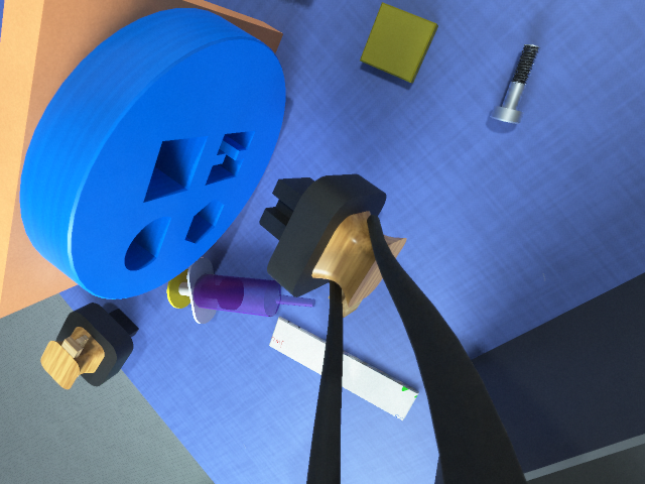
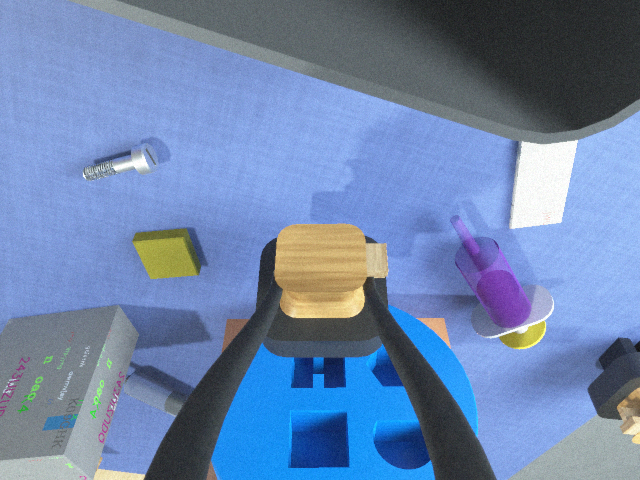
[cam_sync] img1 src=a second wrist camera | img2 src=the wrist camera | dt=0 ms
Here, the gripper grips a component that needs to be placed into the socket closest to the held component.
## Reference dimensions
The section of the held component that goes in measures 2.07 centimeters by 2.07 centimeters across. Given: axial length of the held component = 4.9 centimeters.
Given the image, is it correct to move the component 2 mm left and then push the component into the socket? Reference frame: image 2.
Not yet. Swing the component's rear end 11.9° farther from the camera, pivoting on its tip. Then make that move, and guide it straight in.

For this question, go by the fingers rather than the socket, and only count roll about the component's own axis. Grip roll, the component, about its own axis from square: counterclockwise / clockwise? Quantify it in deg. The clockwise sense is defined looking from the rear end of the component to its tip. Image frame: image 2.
0.2° counterclockwise
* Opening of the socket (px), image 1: (231, 157)
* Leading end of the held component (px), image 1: (283, 198)
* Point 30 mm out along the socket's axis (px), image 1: (289, 196)
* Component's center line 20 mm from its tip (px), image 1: (319, 227)
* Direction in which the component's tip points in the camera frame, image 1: [-0.74, -0.58, 0.34]
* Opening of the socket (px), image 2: (318, 364)
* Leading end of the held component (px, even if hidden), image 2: (323, 324)
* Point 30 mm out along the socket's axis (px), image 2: (318, 321)
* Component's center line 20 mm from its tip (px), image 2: (322, 299)
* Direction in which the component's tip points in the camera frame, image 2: [0.03, 0.58, 0.81]
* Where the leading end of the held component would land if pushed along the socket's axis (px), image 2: (323, 364)
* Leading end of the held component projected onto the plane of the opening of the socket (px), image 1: (228, 162)
